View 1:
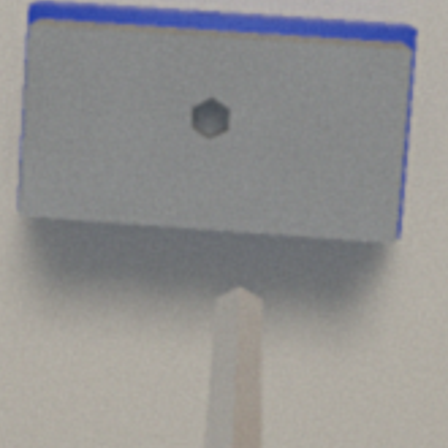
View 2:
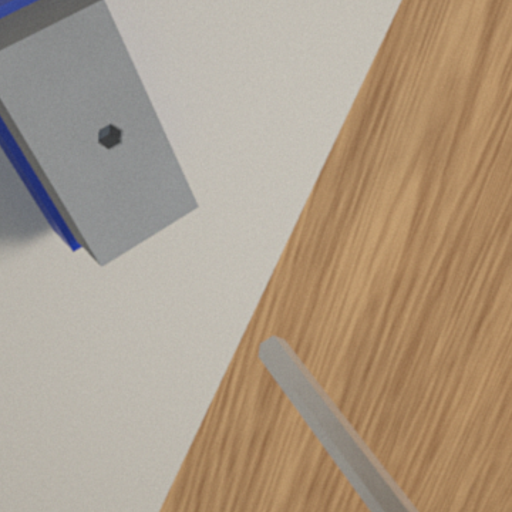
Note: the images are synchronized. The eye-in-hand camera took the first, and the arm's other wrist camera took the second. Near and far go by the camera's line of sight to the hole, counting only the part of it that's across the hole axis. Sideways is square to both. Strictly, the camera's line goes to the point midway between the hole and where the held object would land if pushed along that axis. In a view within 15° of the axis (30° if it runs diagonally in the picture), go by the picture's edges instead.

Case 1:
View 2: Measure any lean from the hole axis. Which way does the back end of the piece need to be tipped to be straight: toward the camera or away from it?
The back end needs to be tipped away from the camera.

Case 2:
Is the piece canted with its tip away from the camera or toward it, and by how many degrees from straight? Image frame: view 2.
Tip away from the camera, 3°

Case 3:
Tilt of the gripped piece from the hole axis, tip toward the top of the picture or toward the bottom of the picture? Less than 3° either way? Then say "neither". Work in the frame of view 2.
up

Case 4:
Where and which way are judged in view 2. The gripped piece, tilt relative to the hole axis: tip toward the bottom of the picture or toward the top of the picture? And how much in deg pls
7° up

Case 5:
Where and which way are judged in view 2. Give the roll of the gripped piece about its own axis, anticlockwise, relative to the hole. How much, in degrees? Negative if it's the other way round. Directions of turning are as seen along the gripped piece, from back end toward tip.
4

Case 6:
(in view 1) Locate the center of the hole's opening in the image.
(210, 119)

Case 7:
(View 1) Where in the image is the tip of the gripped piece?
(238, 310)

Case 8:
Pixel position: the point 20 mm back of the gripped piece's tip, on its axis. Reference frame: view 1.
(235, 387)

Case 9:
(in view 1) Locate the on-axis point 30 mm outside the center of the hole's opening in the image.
(206, 146)

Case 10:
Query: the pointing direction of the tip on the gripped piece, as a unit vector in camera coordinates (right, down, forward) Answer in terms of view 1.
[0.08, -0.25, 0.97]

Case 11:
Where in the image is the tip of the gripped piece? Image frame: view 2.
(270, 347)

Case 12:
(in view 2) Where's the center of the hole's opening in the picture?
(110, 137)

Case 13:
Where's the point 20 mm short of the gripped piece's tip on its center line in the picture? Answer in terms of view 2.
(321, 414)

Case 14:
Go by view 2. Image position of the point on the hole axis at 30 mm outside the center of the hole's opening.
(167, 184)

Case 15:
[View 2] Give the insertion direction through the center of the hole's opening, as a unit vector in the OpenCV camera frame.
[-0.63, -0.48, 0.61]

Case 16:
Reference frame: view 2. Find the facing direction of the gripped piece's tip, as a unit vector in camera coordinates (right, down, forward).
[-0.52, -0.55, 0.65]

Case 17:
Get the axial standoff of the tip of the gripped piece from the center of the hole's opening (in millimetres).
84.3

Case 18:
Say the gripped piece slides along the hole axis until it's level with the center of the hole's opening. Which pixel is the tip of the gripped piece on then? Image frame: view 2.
(84, 175)

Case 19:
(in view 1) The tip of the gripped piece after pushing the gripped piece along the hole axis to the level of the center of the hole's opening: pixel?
(240, 183)
